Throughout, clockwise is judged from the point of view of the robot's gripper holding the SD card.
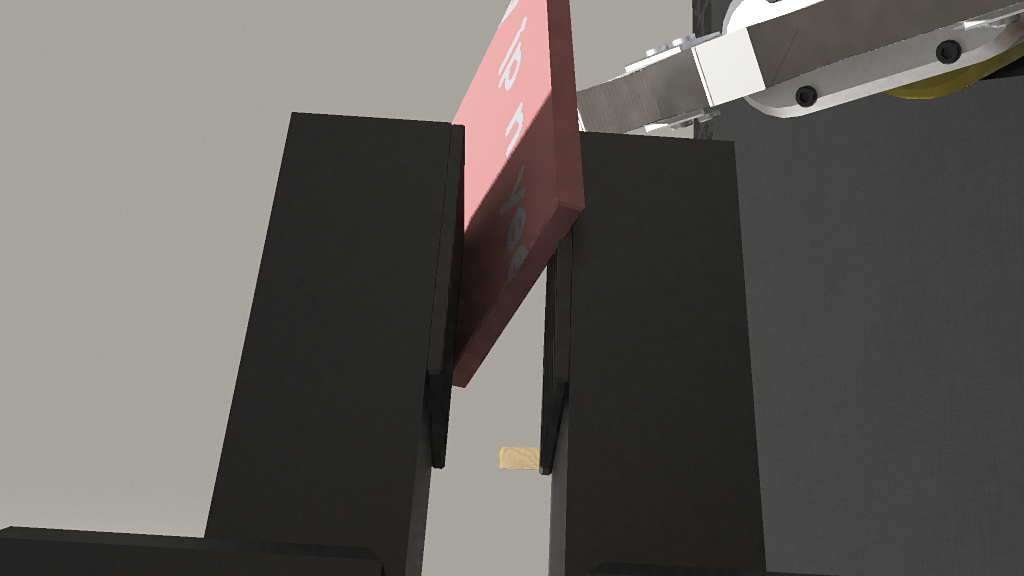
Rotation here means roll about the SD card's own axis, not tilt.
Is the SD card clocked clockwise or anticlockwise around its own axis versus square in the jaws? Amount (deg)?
clockwise, 19°
